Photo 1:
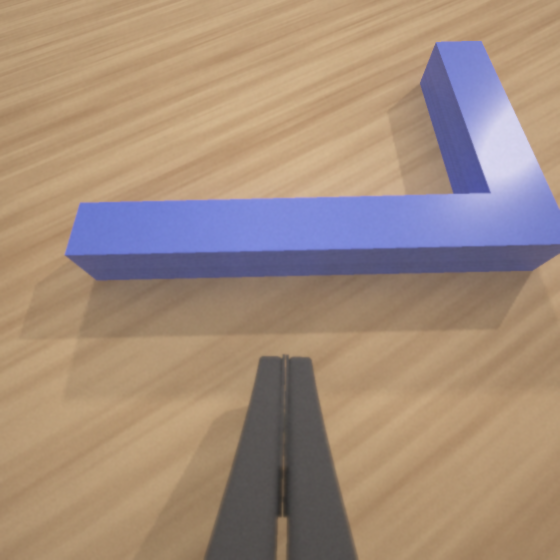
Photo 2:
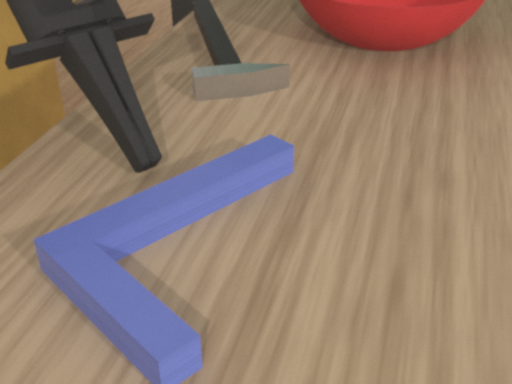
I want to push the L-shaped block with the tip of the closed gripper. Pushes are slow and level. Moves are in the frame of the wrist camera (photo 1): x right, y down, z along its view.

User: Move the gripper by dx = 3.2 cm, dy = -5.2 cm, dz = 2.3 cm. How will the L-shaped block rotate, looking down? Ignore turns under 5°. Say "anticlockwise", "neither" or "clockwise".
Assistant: neither
